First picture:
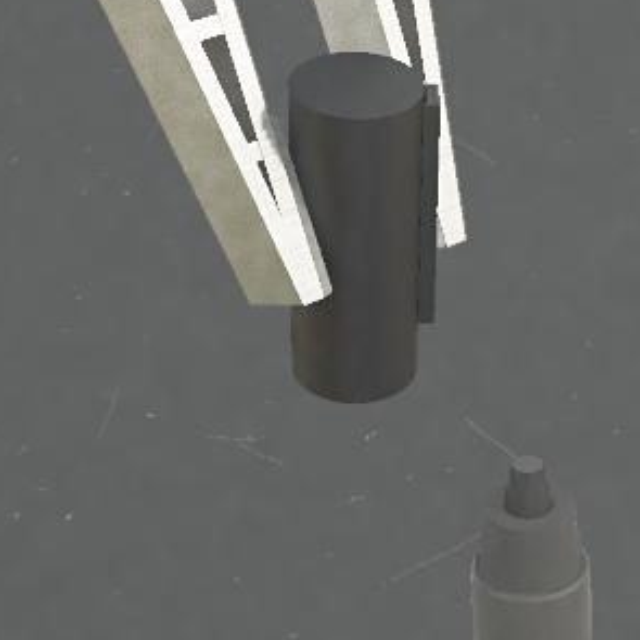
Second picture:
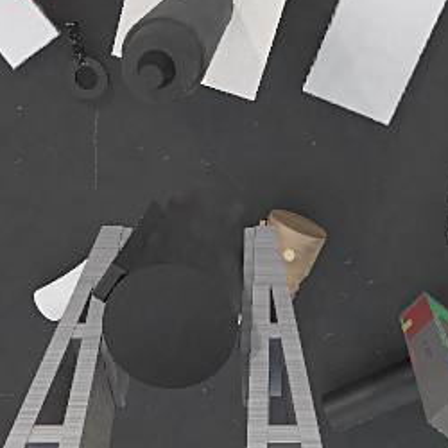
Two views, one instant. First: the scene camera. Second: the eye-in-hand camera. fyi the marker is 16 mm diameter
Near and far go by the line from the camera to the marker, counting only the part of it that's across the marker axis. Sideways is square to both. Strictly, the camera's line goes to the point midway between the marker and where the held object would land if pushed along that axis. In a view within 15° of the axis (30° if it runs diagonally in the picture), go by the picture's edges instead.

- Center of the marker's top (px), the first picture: [527, 464]
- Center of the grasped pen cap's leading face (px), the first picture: [354, 367]
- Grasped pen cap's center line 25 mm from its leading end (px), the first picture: [355, 235]
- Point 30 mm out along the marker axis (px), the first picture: [522, 296]
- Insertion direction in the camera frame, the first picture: [-0.04, 0.84, 0.54]
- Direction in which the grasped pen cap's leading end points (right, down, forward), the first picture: [-0.12, 0.79, 0.60]
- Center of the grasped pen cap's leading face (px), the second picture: [203, 233]
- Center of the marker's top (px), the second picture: [150, 76]
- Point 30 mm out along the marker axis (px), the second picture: [123, 113]
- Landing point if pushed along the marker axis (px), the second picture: [206, 219]
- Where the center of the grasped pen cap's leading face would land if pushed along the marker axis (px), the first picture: [357, 410]
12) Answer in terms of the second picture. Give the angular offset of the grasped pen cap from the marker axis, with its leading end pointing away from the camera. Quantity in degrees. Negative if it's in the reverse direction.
6
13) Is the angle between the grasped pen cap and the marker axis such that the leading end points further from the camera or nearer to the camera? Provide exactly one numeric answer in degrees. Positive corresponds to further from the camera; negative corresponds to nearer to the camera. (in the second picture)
6
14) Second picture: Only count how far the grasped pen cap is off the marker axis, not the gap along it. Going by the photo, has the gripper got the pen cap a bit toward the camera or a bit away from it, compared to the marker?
A bit away from the camera, 23 mm.
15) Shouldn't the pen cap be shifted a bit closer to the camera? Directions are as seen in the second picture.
Yes
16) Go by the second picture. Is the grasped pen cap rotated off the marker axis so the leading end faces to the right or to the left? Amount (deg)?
3 deg right
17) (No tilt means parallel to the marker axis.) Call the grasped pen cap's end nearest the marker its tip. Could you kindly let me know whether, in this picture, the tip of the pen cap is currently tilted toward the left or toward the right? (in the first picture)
The tip is tilted toward the left.
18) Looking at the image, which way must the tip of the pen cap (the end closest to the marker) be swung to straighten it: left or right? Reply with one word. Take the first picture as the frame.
right
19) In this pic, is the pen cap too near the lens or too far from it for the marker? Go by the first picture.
Too far
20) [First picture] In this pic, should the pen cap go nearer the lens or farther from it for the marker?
Nearer
